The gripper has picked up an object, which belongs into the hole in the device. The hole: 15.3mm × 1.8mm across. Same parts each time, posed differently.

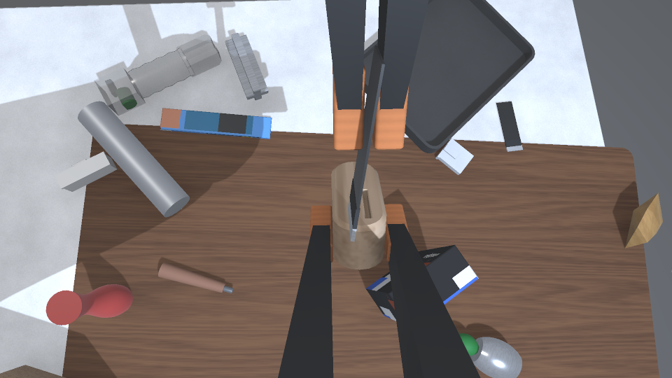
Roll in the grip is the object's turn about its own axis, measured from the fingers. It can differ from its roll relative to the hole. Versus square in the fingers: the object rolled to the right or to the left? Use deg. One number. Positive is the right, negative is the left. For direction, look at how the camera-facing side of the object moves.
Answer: 0.0

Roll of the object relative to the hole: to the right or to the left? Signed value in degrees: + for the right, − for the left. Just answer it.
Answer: 0.0

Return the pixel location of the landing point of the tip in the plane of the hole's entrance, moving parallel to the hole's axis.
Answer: (350,239)

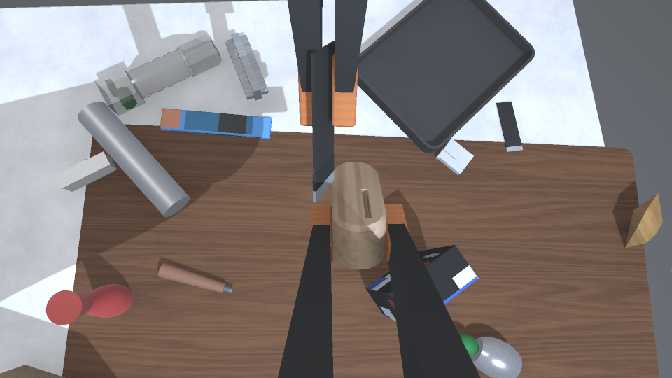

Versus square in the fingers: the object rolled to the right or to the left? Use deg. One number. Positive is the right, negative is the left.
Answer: -21.1

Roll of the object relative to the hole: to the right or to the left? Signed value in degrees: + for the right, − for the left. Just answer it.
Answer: -23.7

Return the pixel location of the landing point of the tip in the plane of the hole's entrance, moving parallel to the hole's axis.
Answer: (324,191)

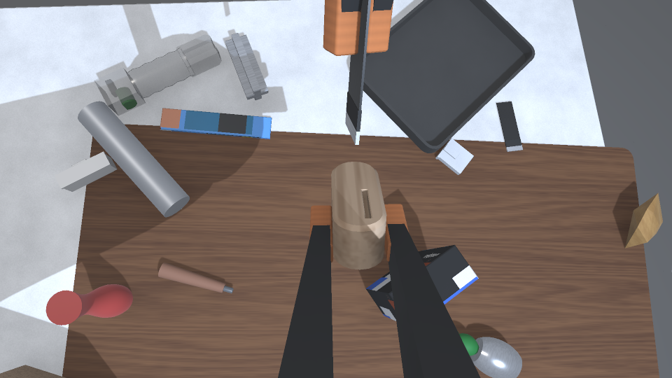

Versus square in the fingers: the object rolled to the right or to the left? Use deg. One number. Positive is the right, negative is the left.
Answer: -17.8

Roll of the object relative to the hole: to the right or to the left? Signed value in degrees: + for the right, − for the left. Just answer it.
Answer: +8.5

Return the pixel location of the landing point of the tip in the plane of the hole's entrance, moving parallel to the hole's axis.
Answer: (350,197)

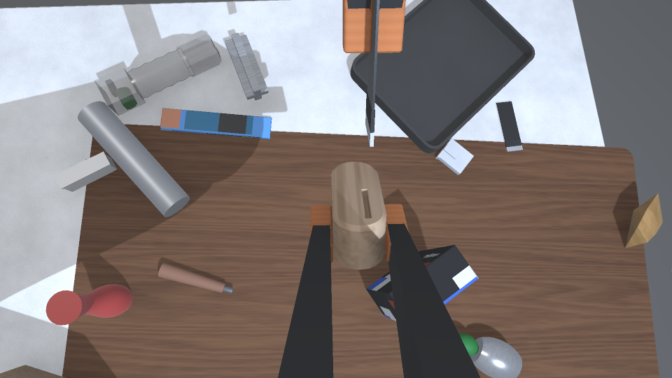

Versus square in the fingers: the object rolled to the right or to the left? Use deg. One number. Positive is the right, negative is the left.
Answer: 0.0

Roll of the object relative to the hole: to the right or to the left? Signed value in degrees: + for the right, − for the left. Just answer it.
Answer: 0.0

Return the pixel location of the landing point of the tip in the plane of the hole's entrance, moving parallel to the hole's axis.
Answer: (366,202)

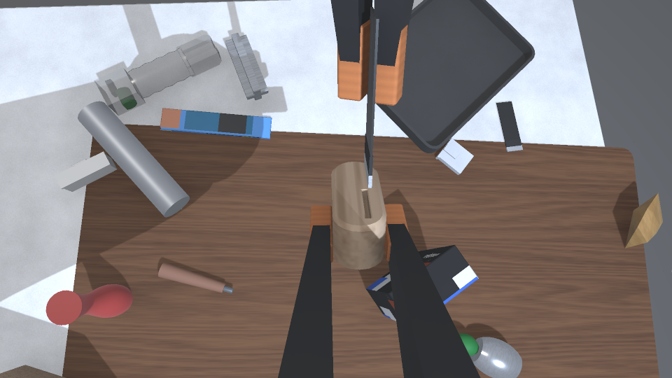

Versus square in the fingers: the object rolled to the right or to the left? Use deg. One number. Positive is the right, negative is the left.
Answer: +21.9

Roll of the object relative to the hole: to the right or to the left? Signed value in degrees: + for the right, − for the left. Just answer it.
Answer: 0.0

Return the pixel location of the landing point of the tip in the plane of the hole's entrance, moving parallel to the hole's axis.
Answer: (366,202)

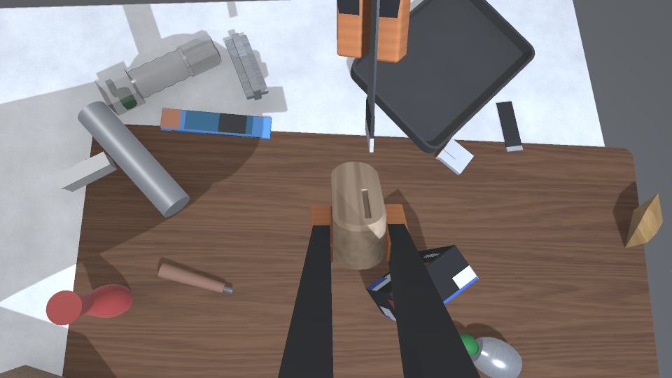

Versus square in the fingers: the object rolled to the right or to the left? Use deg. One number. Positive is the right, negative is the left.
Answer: +25.5

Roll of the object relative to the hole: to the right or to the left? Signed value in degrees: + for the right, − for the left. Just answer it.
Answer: 0.0

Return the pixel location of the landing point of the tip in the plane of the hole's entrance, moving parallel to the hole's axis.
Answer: (366,202)

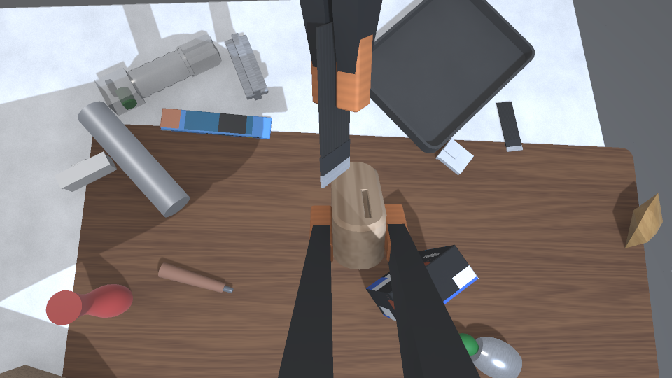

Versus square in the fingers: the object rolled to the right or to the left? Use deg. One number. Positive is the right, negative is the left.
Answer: -2.9

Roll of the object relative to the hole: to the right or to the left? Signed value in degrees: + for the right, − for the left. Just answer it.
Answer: -35.5

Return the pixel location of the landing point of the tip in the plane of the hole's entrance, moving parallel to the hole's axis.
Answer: (335,197)

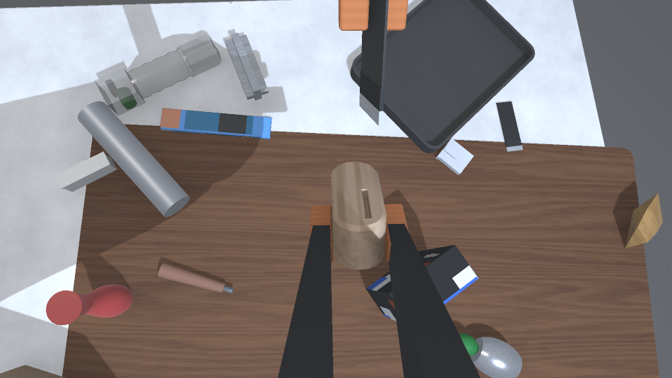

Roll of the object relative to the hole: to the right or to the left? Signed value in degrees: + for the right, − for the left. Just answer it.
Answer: +16.0

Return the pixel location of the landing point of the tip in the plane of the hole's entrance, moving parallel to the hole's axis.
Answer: (366,202)
